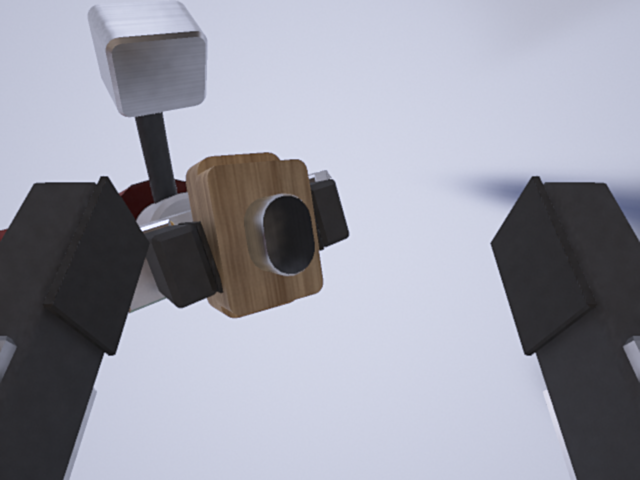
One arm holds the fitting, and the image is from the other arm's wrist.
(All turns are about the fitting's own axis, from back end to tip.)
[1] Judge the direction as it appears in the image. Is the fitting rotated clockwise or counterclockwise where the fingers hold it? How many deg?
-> 9 degrees clockwise
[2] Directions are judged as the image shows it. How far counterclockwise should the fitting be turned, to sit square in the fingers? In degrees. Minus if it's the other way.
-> 9
